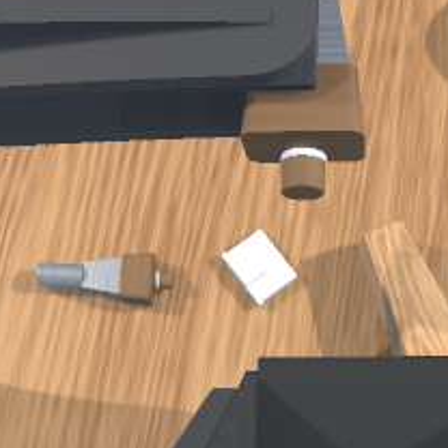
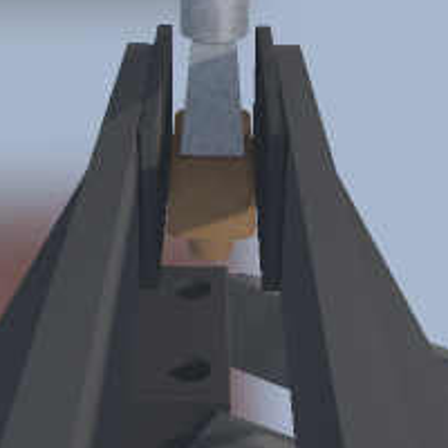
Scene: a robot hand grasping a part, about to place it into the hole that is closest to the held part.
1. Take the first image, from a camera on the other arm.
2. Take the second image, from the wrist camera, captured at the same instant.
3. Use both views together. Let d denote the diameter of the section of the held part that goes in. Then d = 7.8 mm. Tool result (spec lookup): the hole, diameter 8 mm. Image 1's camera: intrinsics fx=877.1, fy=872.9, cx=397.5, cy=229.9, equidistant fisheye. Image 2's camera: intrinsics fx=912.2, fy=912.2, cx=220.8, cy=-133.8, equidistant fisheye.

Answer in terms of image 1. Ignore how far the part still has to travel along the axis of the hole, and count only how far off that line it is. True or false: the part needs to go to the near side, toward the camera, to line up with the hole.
False
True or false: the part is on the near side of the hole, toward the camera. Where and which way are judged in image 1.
True
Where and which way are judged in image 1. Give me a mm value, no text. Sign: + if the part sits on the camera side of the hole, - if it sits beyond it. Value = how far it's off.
3.4
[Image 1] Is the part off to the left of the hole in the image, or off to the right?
It's off to the left.
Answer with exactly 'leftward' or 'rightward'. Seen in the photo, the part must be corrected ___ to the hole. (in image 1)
rightward
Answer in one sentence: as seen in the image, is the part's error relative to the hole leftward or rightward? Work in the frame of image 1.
Its error is leftward.
